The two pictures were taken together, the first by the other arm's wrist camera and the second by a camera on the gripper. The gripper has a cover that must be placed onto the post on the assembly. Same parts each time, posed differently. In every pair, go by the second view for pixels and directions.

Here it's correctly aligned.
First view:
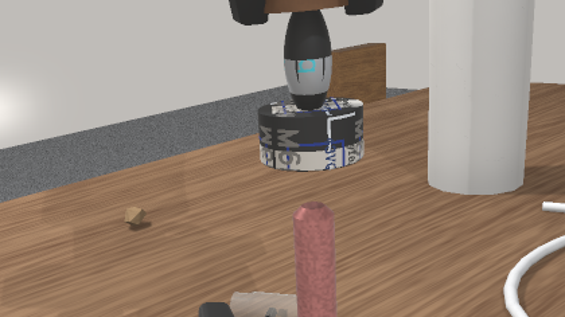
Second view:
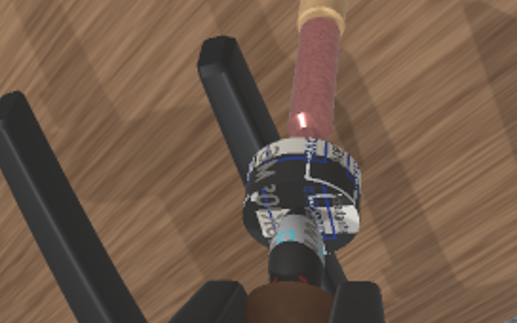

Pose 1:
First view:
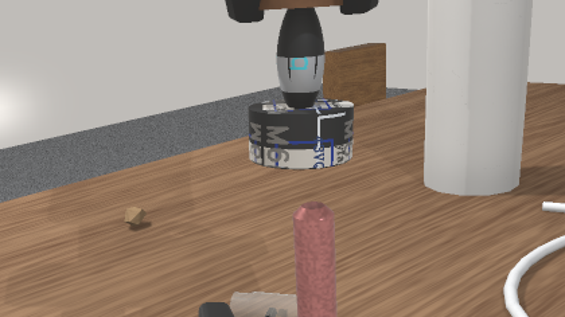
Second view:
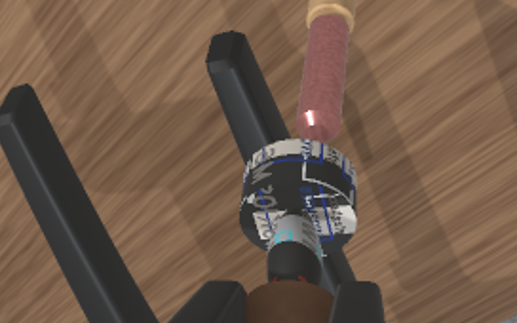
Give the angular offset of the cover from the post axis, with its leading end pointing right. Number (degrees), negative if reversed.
-2

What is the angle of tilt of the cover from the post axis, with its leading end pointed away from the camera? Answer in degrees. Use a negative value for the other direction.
2
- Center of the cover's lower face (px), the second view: [300, 178]
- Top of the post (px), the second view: [317, 133]
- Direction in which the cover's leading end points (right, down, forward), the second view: [-0.03, -0.70, 0.71]

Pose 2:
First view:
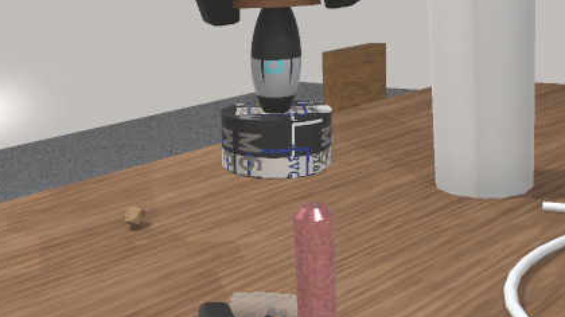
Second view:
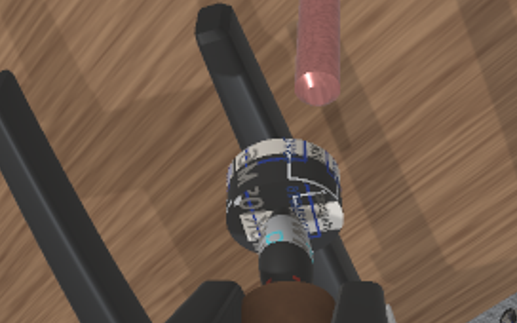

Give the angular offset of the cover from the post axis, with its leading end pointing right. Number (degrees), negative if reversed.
-3

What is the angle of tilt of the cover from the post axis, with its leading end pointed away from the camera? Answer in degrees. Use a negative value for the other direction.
0
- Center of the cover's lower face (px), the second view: [283, 177]
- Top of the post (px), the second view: [317, 95]
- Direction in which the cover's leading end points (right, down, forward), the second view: [-0.12, -0.71, 0.70]

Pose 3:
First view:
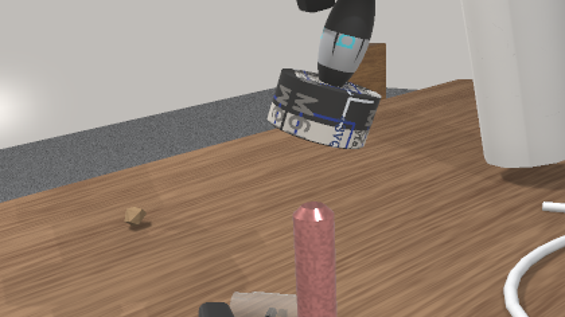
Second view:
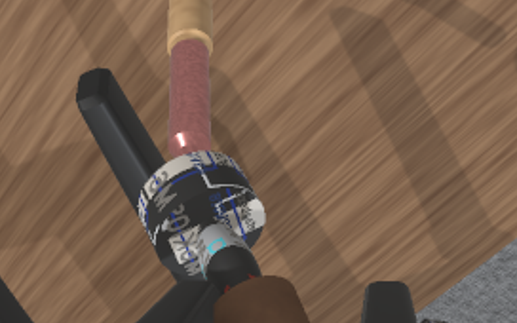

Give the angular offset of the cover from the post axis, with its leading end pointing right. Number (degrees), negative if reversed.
-19

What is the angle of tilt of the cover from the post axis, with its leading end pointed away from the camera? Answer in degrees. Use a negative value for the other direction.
4
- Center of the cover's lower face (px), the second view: [191, 194]
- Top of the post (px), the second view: [189, 153]
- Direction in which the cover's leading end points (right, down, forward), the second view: [-0.49, -0.61, 0.62]

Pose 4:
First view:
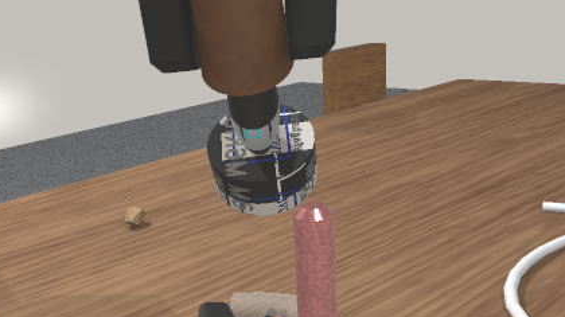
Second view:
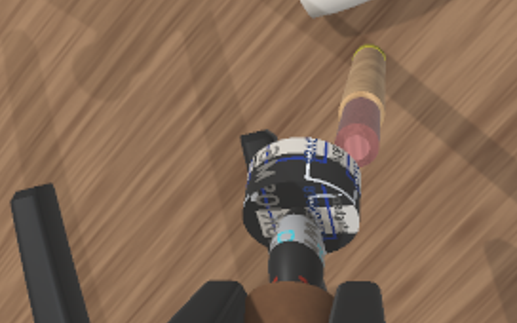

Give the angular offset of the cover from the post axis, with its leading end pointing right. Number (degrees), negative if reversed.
1

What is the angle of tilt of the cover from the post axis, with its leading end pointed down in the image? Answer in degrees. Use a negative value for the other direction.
-33
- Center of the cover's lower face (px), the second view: [305, 176]
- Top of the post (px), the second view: [356, 147]
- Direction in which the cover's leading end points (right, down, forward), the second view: [-0.01, -0.72, 0.70]

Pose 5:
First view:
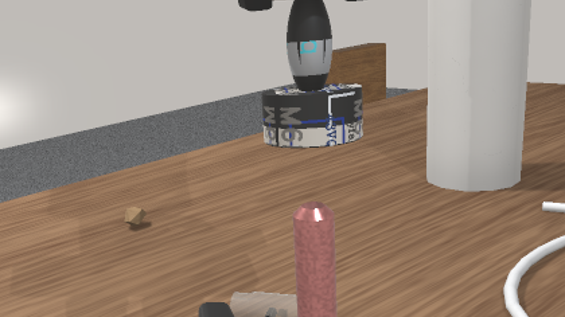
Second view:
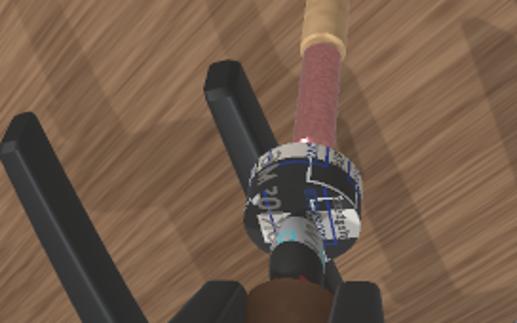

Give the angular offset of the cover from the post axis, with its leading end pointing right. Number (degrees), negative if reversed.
1

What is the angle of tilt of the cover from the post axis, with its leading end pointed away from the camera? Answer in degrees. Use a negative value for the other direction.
4
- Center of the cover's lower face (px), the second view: [306, 183]
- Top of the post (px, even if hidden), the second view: [312, 159]
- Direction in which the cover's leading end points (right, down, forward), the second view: [-0.01, -0.67, 0.74]
